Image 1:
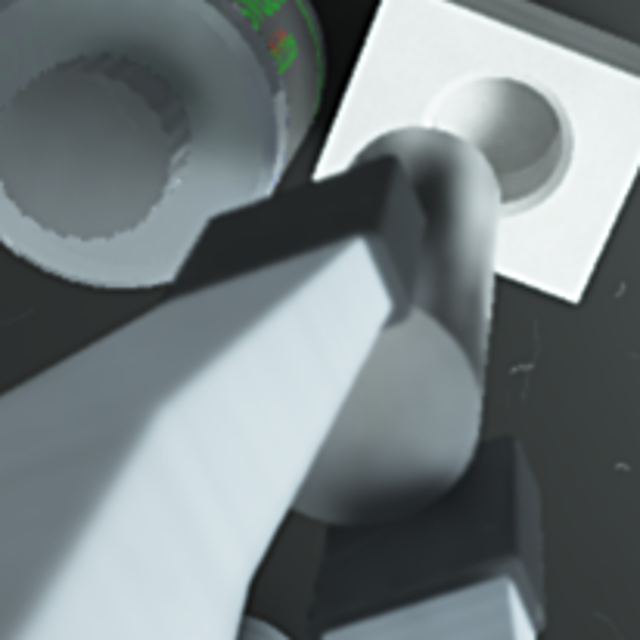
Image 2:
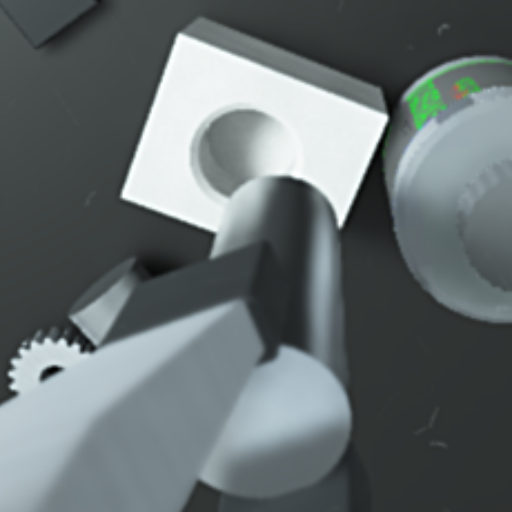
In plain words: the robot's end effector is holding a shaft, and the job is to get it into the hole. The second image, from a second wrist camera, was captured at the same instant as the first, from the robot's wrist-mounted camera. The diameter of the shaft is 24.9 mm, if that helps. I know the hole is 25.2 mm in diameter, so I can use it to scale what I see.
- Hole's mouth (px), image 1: (496, 144)
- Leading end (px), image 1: (419, 204)
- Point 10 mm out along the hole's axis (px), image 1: (495, 160)
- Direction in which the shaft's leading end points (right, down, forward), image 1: [0.03, -0.18, 0.98]
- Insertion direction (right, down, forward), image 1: [0.01, -0.22, 0.98]
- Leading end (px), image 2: (279, 230)
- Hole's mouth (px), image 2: (246, 158)
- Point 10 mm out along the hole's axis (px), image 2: (242, 169)
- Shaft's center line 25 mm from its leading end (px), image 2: (274, 284)
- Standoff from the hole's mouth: 42.7 mm
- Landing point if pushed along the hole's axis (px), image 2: (289, 171)
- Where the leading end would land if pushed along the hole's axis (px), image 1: (437, 126)
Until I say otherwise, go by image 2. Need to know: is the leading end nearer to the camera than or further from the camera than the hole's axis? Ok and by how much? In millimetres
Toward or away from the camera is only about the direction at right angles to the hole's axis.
0.5 mm further
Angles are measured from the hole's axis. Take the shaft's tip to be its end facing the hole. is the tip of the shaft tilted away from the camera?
no
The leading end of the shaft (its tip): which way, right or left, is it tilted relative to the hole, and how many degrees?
Left, 2°
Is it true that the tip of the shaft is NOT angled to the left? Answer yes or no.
no
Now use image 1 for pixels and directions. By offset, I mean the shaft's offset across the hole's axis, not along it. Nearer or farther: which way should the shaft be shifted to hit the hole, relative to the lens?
Farther
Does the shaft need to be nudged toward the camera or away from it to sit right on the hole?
Away from it
